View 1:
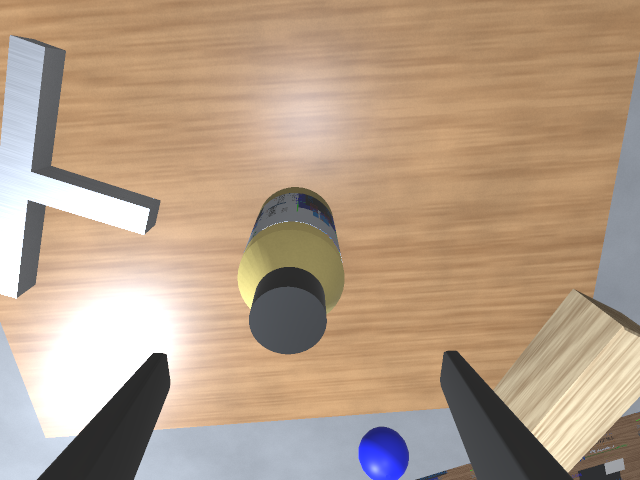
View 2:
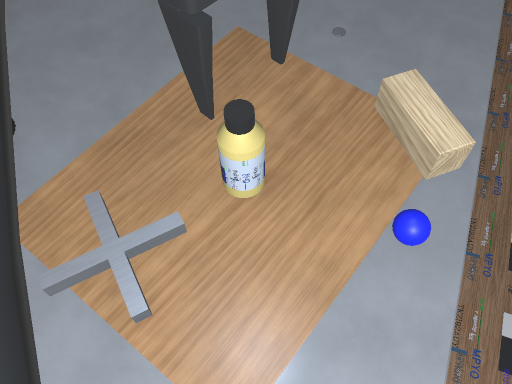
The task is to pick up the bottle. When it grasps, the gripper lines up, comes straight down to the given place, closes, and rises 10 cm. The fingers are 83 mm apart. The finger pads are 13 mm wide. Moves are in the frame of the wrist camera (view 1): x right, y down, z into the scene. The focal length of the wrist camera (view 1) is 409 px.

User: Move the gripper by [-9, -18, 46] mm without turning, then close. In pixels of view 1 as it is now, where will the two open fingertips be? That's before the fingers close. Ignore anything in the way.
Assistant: [188, 290] and [388, 290]

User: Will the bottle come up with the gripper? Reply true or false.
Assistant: true
